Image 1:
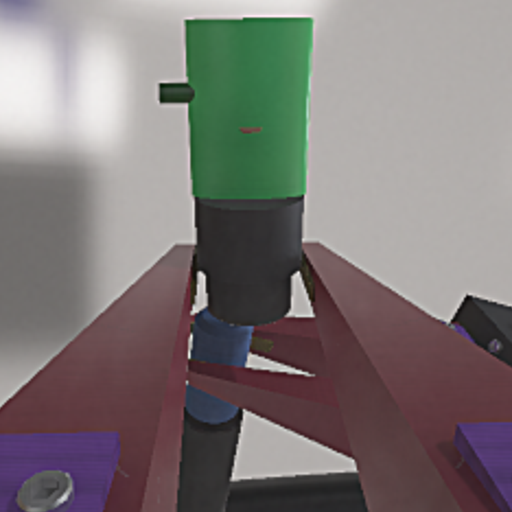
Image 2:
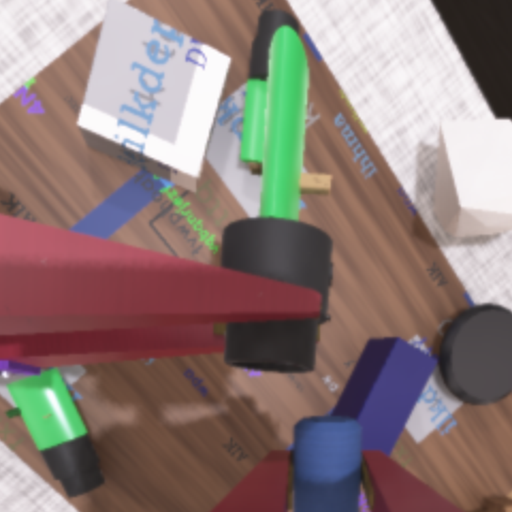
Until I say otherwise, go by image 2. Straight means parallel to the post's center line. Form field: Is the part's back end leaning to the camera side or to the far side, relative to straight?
The back end leans 8° to the far side.
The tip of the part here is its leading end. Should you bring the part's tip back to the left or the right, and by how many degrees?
The right, 4°
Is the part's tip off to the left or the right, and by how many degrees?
The left, 4°
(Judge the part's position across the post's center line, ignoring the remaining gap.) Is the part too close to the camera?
Yes.
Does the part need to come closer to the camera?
No.
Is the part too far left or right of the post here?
left
